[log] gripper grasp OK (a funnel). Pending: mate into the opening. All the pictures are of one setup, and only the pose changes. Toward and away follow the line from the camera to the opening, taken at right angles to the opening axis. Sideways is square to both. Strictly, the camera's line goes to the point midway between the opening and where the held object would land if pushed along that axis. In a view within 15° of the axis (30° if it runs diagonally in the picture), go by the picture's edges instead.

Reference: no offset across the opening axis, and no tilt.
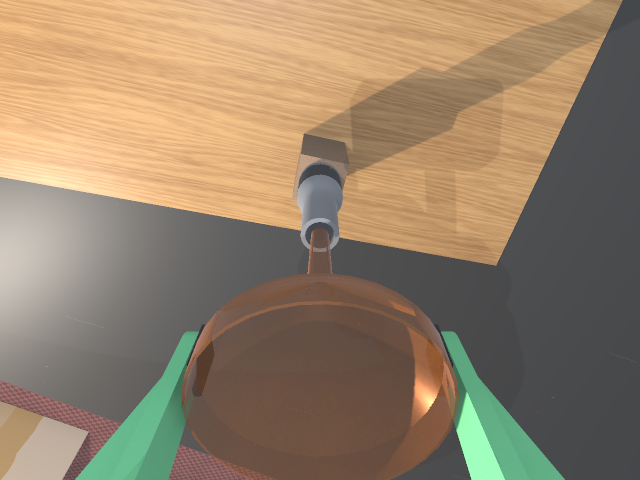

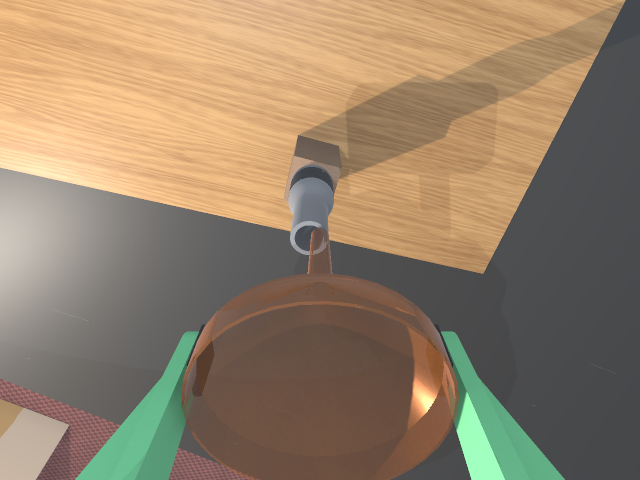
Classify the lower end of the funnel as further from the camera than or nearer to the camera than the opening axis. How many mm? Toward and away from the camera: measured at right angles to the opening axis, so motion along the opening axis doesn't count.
nearer, 1.6 mm
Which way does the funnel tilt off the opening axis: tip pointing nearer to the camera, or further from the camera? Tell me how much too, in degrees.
0°
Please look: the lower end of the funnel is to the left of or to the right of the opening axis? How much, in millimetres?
right, 4.5 mm

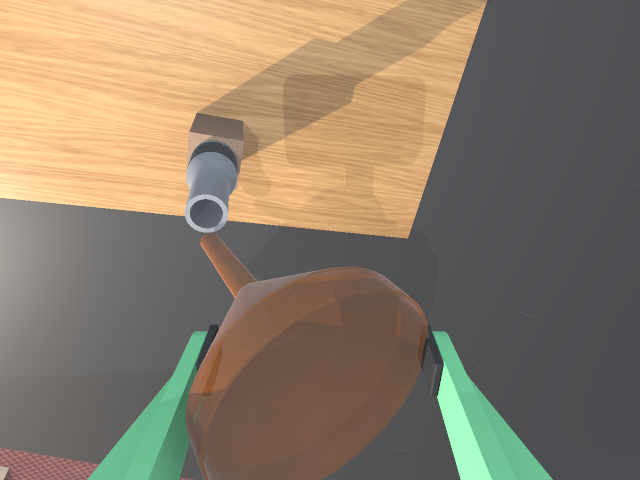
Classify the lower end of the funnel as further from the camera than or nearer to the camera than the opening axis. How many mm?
further, 10.9 mm
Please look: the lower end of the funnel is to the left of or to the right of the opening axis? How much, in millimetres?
right, 2.5 mm

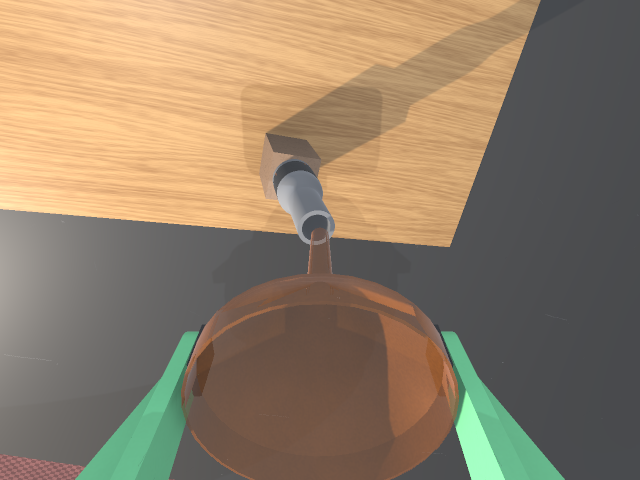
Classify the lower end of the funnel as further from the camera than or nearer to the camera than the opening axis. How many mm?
further, 2.1 mm
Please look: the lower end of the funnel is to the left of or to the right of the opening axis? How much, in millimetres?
0.0 mm

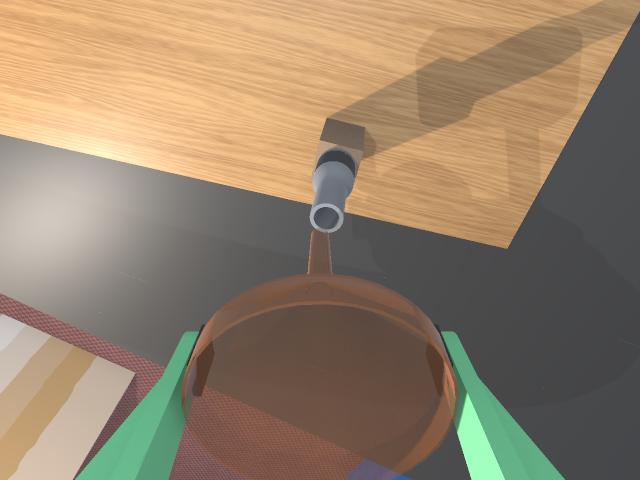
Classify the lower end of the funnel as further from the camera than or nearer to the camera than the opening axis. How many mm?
nearer, 6.5 mm
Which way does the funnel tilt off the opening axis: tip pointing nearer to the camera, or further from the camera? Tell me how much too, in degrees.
further, 6°
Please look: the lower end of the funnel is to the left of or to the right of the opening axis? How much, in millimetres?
left, 1.4 mm

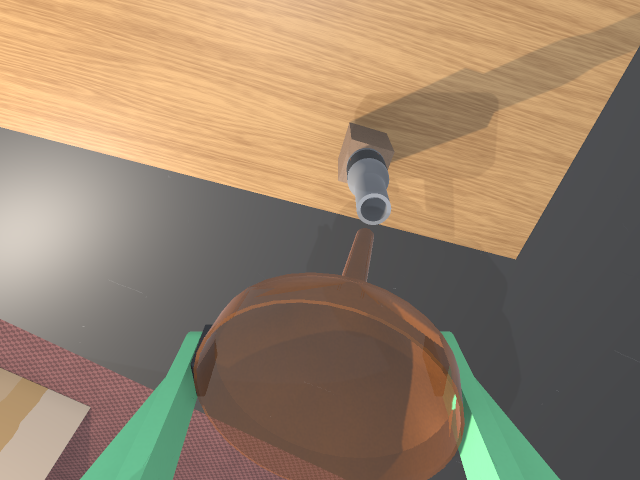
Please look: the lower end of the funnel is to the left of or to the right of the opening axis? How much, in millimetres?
left, 5.7 mm

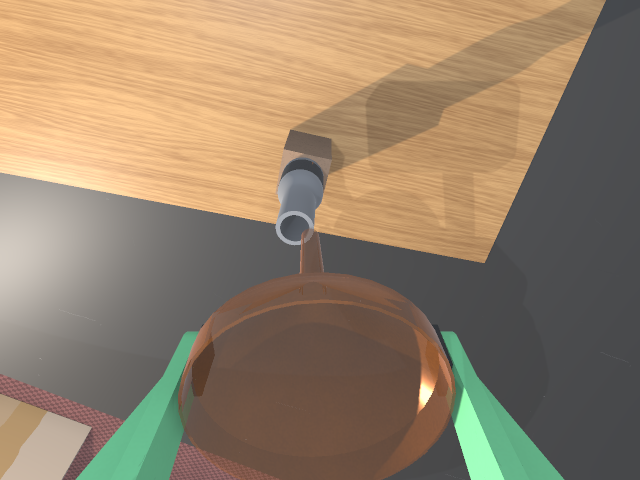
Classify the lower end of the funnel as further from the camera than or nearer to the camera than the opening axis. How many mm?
further, 1.3 mm
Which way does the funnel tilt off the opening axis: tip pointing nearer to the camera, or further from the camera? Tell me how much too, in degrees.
further, 1°
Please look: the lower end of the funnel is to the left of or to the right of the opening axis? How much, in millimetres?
right, 7.0 mm

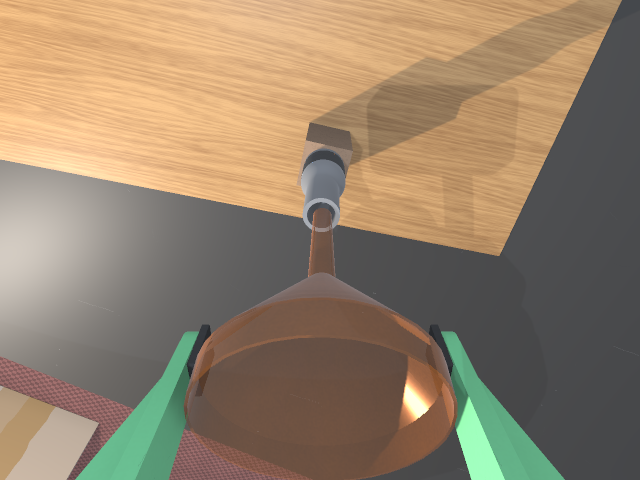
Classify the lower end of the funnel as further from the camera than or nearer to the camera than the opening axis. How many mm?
nearer, 4.8 mm
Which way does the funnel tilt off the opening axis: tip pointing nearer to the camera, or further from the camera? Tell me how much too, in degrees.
nearer, 9°
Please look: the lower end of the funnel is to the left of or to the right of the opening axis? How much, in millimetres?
right, 0.5 mm
